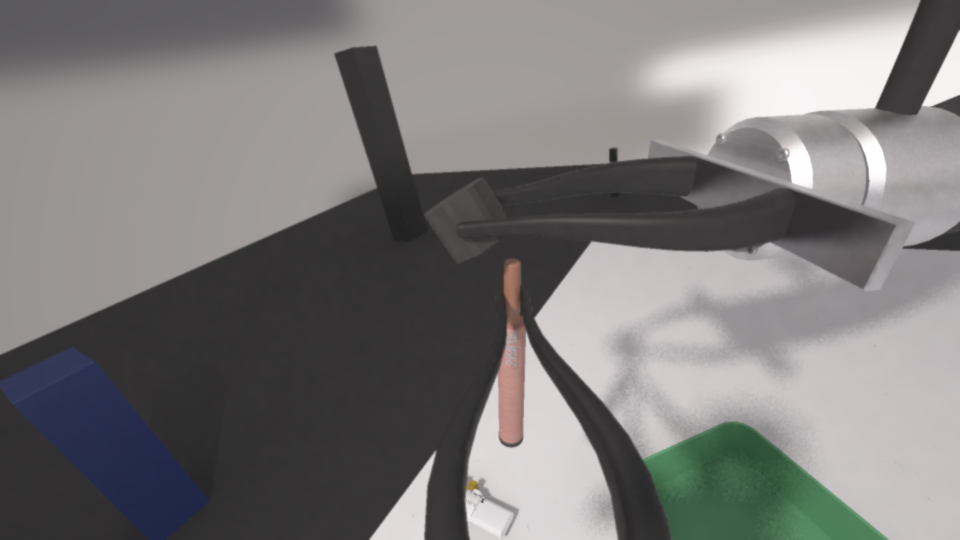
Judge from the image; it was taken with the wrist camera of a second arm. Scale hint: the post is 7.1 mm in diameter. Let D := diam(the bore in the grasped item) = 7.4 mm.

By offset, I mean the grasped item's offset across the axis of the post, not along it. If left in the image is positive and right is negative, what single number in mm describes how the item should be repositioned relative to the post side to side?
-11.7 mm
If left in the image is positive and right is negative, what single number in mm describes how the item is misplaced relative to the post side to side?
+11.7 mm
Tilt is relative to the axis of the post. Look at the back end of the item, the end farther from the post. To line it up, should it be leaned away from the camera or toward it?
Toward it
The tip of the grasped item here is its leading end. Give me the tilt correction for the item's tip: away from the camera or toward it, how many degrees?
Away from the camera, 10°
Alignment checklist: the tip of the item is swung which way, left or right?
right
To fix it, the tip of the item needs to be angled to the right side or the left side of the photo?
It needs to be angled to the left side.
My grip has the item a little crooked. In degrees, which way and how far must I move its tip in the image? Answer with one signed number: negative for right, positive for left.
31°
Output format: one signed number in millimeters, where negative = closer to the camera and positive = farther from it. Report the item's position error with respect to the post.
-2.6
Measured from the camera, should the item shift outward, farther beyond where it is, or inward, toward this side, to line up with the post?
Outward
